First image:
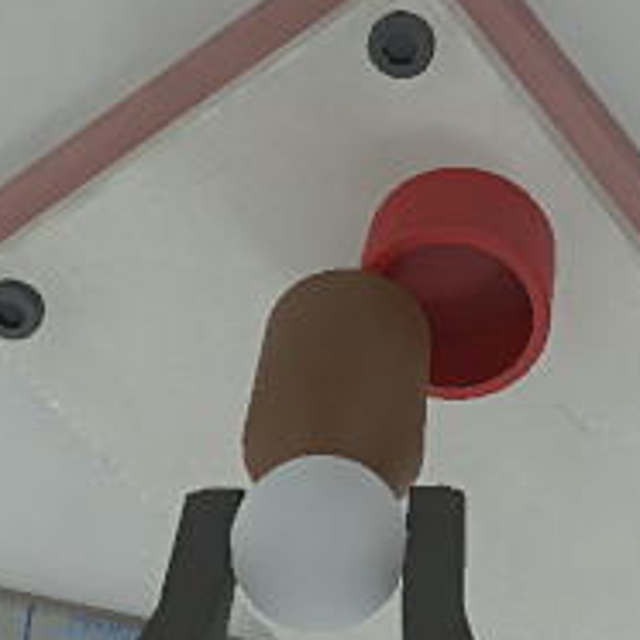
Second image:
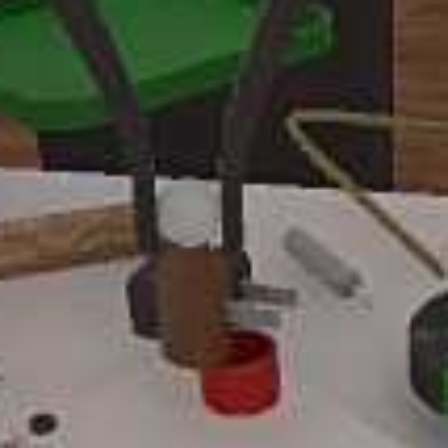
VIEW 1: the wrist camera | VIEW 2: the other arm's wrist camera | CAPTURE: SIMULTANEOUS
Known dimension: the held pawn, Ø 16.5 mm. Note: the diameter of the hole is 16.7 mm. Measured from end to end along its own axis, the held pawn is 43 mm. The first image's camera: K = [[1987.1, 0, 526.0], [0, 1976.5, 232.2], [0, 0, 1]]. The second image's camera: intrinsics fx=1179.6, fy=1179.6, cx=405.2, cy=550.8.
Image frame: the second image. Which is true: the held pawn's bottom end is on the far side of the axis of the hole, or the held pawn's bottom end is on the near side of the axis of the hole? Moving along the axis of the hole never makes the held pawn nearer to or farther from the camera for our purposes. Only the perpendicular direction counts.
near side
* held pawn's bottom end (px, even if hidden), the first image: (348, 339)
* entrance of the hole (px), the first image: (450, 316)
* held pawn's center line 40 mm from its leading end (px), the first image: (316, 572)
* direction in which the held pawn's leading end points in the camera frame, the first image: [-0.02, -0.43, 0.90]
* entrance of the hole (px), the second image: (237, 347)
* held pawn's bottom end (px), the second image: (195, 353)
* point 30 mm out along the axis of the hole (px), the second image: (226, 234)
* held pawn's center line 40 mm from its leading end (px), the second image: (188, 195)
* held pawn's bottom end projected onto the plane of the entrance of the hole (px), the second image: (195, 355)
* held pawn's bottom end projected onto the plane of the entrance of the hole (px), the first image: (349, 336)
